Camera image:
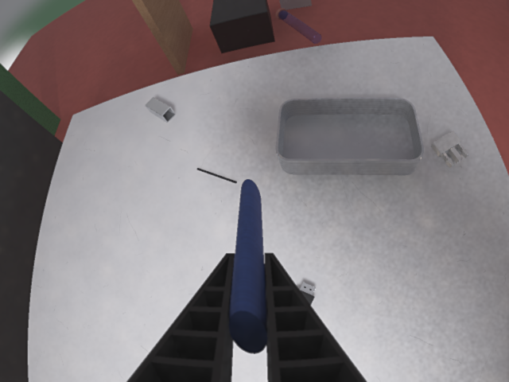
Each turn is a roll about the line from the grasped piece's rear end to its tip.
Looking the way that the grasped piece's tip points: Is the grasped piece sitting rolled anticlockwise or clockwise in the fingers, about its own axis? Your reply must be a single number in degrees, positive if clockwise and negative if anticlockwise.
-9

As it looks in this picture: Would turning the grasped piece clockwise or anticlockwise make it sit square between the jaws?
clockwise

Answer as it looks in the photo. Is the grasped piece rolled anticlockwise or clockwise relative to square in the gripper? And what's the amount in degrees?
anticlockwise, 9°
